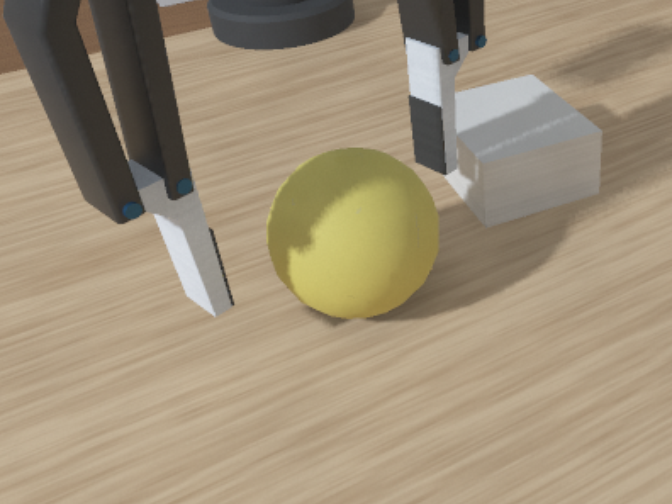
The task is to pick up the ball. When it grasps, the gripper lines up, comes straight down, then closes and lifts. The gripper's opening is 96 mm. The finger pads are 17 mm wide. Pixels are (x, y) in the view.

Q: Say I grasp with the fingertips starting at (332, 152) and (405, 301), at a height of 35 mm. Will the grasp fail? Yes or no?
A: No
